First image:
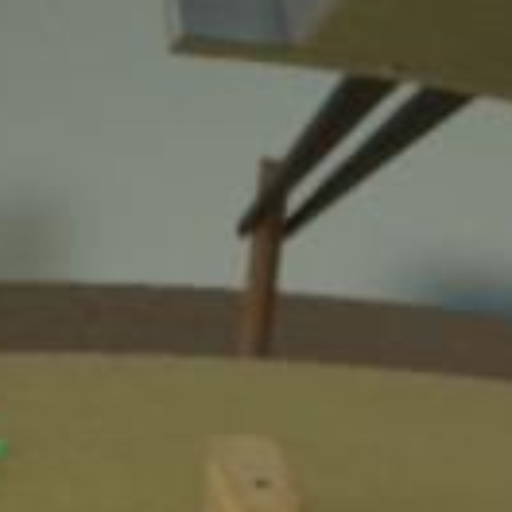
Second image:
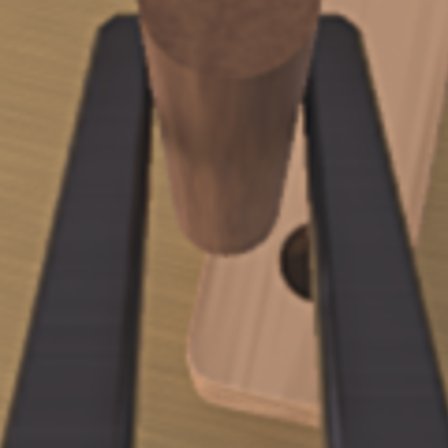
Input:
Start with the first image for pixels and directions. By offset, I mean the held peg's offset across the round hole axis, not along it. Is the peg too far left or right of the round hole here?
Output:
left
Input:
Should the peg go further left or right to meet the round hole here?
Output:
right
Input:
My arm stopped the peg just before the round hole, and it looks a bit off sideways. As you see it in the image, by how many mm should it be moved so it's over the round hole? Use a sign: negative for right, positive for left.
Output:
-8.8 mm
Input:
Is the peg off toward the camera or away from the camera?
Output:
toward the camera
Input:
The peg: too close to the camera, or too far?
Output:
Too close
